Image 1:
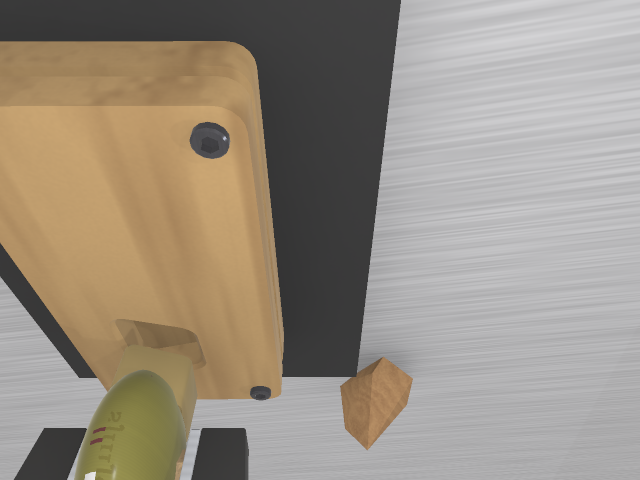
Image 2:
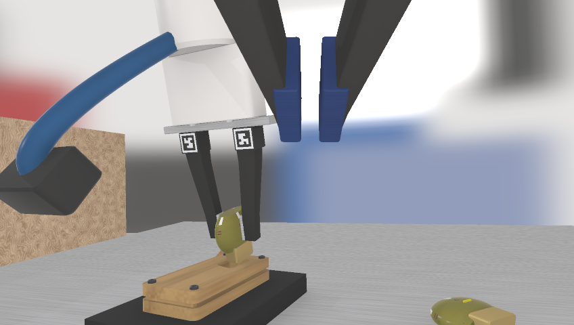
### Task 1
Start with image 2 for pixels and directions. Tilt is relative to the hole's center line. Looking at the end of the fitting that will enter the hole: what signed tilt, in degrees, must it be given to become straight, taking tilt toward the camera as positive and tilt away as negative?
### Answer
10°

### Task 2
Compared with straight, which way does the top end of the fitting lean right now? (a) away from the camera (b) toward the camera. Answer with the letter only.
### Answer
b

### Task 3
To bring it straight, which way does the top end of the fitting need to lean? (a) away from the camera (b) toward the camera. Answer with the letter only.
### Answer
a

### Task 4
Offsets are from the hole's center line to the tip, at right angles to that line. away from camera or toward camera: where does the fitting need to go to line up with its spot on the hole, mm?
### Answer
toward camera, 6.5 mm

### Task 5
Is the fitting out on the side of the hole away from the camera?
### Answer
Yes

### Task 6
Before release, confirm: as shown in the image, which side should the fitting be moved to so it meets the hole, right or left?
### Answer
Left

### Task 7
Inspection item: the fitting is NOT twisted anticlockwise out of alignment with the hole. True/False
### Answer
True

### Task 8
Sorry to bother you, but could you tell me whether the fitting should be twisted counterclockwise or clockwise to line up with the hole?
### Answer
Counterclockwise

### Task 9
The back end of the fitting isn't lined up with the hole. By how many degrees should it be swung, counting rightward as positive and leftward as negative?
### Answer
+6°

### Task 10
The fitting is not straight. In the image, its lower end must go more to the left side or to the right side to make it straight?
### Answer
left

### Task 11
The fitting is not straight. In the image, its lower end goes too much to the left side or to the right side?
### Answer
right
